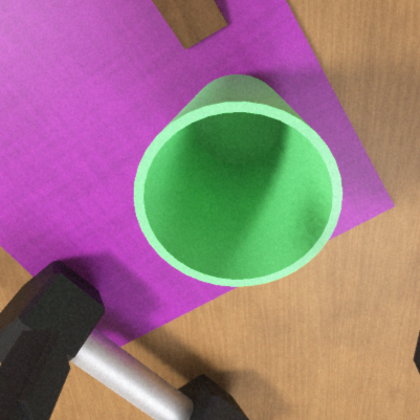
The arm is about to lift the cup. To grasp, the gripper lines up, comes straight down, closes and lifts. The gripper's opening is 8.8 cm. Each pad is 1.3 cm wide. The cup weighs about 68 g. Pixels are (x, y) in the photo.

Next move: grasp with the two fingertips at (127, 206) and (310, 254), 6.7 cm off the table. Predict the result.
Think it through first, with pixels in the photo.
Way in: clear.
The fingers overlap it by 3.0 cm from their tips.
They meet a corner or a slope.
That's too steep for friction to hold.
Answer: It slips out as the fingers close.
